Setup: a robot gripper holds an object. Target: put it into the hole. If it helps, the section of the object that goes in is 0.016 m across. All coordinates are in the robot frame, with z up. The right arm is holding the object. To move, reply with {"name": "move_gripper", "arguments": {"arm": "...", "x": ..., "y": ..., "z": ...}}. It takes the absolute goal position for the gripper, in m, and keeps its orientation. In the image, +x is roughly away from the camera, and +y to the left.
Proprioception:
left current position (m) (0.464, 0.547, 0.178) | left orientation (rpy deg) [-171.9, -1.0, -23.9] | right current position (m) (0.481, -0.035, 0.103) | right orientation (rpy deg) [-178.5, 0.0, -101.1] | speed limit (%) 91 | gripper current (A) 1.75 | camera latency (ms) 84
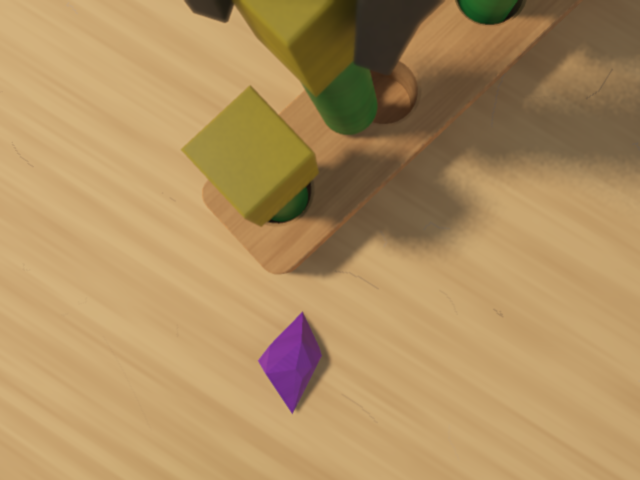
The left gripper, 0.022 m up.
{"name": "move_gripper", "arguments": {"arm": "left", "x": 0.464, "y": 0.547, "z": 0.200}}

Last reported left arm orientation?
[-171.9, -1.0, -23.9]

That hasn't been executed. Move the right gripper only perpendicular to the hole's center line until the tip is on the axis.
{"name": "move_gripper", "arguments": {"arm": "right", "x": 0.488, "y": -0.044, "z": 0.103}}
